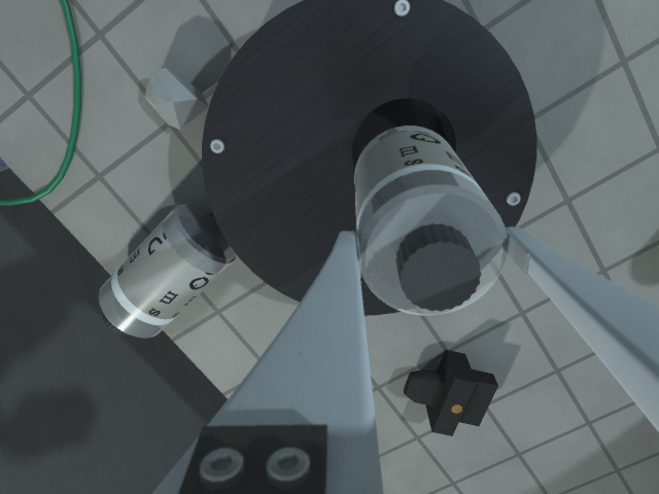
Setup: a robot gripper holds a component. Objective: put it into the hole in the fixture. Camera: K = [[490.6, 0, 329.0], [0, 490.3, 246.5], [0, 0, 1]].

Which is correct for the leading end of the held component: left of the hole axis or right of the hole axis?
Left
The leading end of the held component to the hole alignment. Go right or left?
Right
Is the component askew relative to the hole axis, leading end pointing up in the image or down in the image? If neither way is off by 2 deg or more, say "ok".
Up
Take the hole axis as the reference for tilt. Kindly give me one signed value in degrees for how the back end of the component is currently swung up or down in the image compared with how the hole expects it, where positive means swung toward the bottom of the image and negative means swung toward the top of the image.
+4°
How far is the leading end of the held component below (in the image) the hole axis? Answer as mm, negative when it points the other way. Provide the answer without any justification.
4.5
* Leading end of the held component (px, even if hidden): (405, 176)
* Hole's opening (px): (404, 151)
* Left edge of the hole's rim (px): (352, 151)
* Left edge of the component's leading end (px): (358, 175)
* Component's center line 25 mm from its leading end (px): (412, 196)
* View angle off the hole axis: 14 deg
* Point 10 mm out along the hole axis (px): (406, 156)
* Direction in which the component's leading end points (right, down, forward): [0.03, -0.45, 0.89]
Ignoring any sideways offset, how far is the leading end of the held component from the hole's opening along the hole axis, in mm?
Unclear when looking along the axis: about 13 to 39 mm. A look from the side would help.
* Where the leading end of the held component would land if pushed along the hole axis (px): (398, 161)
